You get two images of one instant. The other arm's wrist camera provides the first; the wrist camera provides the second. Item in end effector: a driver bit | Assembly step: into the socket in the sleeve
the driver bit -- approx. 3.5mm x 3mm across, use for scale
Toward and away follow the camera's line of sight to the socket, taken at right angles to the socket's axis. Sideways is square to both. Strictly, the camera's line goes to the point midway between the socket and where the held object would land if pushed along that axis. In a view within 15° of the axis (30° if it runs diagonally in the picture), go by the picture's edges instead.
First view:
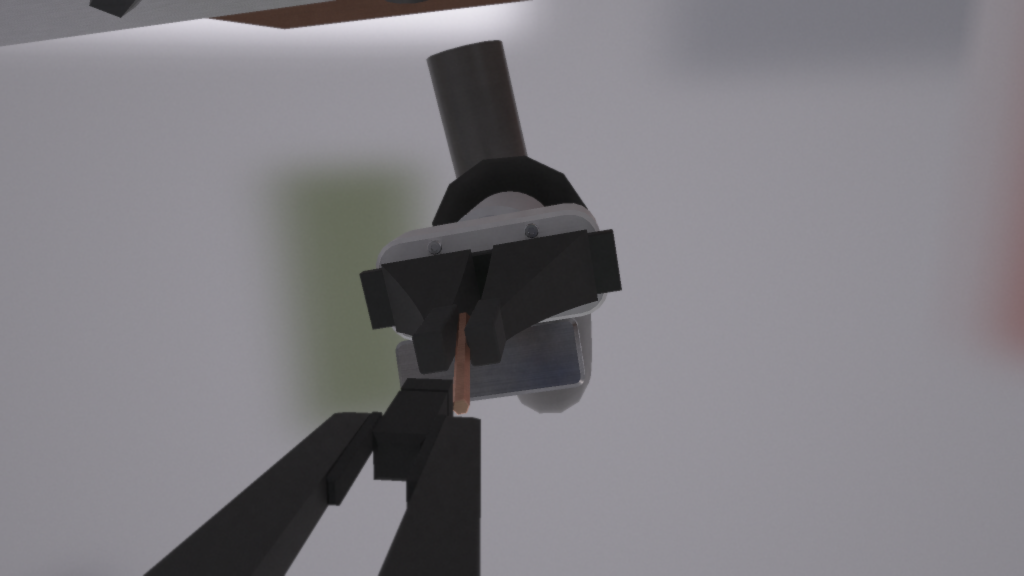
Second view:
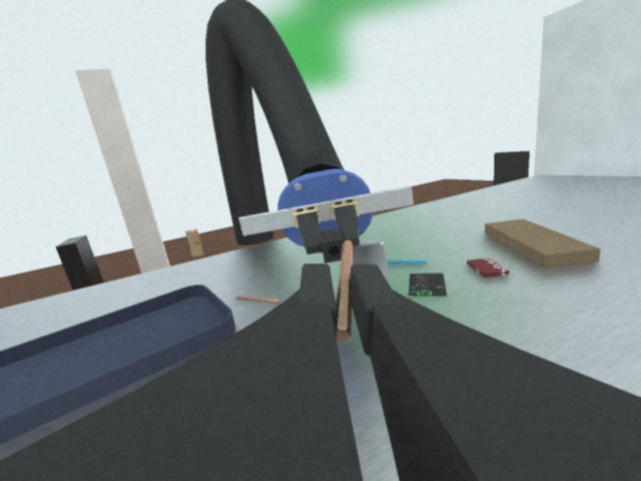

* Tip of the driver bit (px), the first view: (460,407)
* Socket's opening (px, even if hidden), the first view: (430,398)
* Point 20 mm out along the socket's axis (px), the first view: (448,363)
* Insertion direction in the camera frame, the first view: [-0.07, 0.21, -0.98]
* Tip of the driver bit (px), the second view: (347,244)
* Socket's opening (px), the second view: (334,251)
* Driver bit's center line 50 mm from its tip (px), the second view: (342,320)
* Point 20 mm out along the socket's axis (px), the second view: (337,269)
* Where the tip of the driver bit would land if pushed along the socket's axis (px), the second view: (347,242)
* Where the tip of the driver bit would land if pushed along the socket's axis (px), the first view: (458,412)
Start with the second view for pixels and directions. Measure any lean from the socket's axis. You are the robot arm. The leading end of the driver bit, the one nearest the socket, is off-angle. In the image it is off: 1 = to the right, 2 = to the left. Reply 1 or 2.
1
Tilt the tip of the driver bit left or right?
Left
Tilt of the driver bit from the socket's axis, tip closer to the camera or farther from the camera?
Closer
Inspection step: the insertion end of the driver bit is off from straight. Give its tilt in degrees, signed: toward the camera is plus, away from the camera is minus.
2.0°
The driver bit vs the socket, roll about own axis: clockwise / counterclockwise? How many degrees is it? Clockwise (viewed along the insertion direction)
Clockwise, 11.3°
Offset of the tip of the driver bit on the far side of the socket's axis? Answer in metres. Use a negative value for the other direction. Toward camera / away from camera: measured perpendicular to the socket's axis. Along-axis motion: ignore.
-0.0018
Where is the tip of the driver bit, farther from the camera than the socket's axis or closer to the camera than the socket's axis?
Closer
